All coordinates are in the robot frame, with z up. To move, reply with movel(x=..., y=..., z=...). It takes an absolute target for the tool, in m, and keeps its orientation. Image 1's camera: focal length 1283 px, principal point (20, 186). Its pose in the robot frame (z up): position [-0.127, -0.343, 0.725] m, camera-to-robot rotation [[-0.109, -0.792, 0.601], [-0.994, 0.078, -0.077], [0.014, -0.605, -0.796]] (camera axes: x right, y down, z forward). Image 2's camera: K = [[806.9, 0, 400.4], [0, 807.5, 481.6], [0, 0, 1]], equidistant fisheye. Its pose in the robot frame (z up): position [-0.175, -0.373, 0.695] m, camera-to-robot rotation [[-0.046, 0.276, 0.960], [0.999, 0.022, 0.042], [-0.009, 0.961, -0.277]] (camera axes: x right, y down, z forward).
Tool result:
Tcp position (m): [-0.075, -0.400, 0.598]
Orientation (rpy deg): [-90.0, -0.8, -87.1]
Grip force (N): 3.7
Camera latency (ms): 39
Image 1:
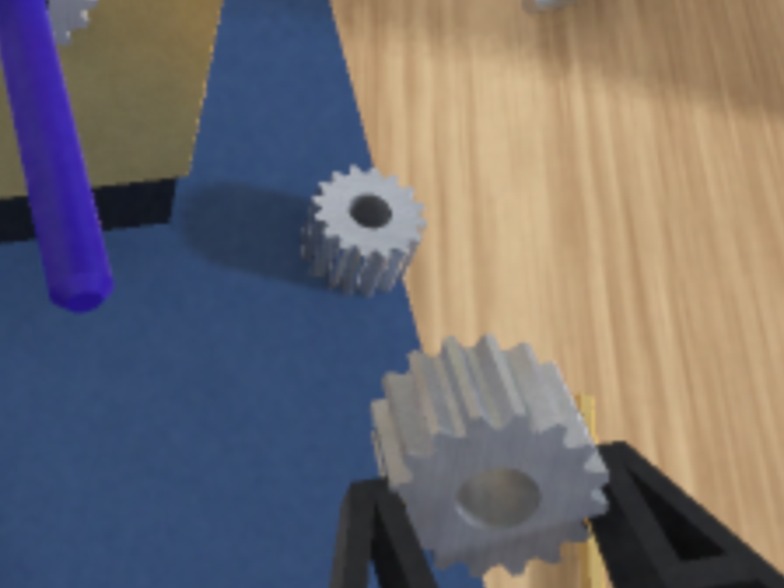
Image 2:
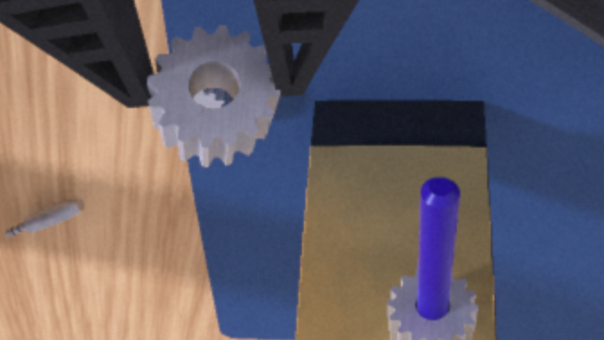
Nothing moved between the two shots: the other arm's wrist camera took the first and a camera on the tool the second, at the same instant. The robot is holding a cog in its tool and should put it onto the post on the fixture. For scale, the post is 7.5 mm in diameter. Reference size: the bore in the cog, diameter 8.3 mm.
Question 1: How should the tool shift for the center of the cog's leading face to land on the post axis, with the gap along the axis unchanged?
movel(x=-0.077, y=-0.359, z=0.604)
